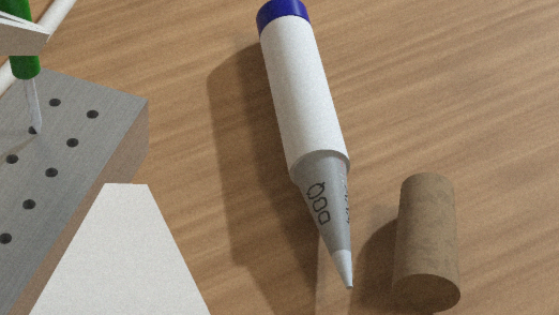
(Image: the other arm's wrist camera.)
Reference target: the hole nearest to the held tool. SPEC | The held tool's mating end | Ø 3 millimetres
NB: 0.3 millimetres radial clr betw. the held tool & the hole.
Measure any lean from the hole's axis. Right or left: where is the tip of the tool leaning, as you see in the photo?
right
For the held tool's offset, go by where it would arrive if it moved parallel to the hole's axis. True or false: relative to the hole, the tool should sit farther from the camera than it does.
True
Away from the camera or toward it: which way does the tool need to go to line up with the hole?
away
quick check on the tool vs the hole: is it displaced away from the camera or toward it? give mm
toward the camera, 2.0 mm
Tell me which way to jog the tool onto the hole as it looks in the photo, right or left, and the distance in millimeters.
Left, 1.1 millimeters
